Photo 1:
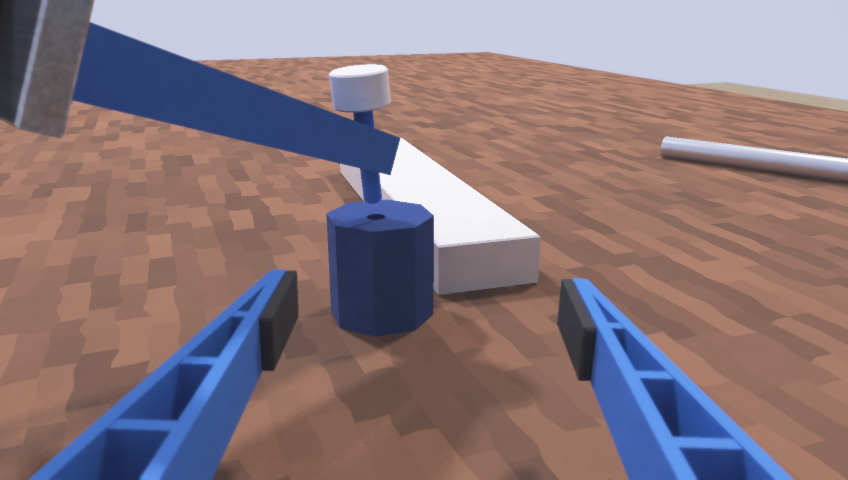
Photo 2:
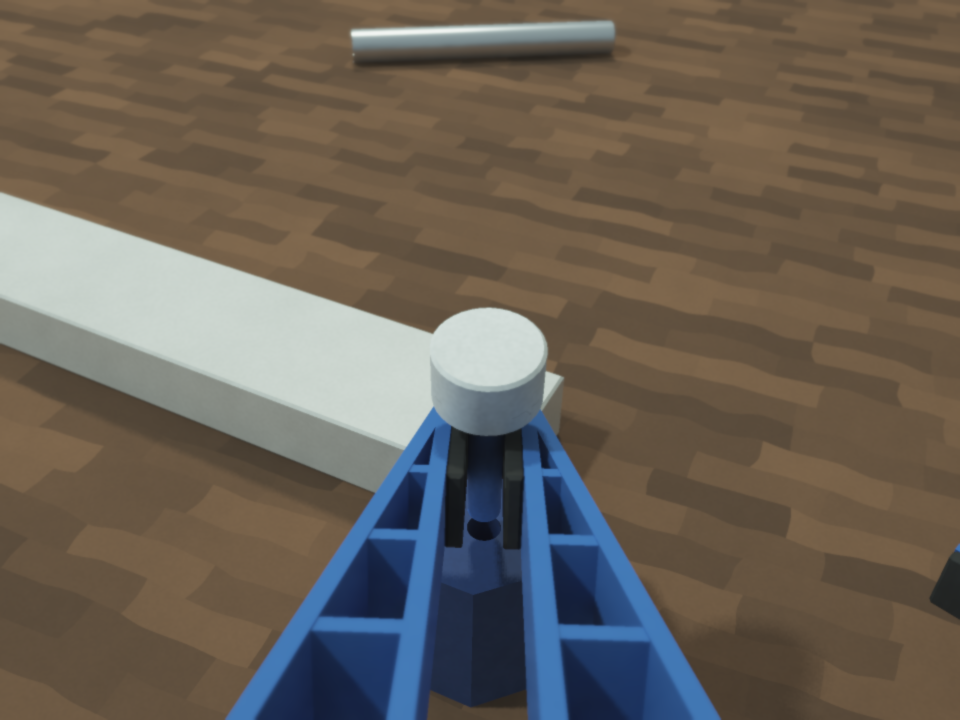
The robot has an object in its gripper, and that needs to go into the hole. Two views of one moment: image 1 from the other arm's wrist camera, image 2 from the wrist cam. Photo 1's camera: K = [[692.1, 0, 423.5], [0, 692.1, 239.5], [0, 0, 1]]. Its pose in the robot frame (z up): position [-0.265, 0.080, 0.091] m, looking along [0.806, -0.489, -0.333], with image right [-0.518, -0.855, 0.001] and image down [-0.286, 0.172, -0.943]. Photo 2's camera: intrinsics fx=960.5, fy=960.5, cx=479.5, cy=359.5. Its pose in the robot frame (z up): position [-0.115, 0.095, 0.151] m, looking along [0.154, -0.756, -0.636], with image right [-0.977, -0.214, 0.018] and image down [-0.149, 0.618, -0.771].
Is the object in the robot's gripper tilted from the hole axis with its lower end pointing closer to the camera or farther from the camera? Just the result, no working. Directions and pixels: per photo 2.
Farther
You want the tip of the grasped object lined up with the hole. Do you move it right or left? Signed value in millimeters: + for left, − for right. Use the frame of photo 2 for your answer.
-0.1
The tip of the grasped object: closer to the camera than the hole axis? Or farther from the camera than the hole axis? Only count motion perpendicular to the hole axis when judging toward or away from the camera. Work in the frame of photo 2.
Closer
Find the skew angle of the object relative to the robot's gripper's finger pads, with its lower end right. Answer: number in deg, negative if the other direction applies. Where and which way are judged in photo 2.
0.1
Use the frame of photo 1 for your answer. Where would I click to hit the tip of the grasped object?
(373, 201)
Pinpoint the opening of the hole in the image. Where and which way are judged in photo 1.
(375, 216)
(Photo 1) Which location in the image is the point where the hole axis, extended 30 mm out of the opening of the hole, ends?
(373, 111)
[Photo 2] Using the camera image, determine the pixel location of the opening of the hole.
(483, 527)
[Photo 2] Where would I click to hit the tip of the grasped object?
(483, 511)
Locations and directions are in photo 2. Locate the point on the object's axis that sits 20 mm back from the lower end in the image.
(486, 429)
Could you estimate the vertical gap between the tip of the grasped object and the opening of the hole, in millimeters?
4.8
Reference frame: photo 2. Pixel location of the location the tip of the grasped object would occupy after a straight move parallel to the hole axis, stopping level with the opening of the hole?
(483, 531)
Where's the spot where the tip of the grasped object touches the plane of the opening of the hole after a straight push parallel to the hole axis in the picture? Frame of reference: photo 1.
(373, 217)
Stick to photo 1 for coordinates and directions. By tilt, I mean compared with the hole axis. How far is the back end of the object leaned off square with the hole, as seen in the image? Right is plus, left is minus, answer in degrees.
-4.9°
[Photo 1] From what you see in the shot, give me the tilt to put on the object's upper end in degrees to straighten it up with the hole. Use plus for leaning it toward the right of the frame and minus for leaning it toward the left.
4.9°
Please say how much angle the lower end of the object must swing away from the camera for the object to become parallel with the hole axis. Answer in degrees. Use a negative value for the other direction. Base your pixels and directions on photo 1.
-3.7
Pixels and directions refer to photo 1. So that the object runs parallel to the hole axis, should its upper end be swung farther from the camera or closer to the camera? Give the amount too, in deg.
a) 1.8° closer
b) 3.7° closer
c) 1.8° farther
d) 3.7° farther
d
